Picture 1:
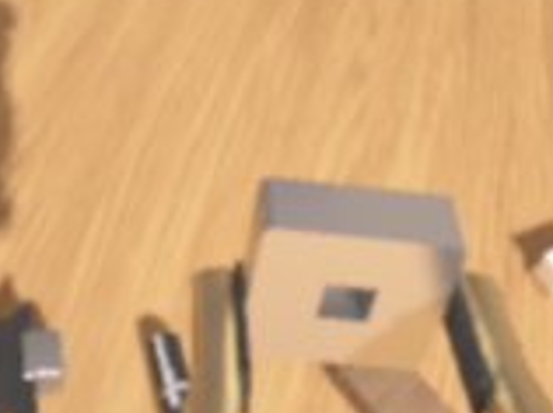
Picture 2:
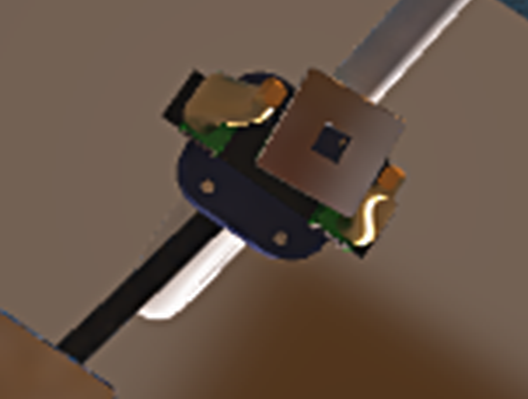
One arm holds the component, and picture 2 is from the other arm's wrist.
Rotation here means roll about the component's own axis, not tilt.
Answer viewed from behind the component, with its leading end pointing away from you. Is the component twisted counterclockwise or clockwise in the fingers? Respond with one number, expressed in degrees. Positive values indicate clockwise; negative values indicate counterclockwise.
+6

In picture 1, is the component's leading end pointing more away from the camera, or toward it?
Away

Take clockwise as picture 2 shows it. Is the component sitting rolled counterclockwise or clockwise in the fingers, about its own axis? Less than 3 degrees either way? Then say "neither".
Counterclockwise

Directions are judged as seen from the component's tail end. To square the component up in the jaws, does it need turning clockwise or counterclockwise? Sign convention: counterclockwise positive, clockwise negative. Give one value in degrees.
+6

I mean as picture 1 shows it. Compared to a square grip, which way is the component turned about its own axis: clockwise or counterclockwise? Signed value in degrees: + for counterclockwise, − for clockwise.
-6
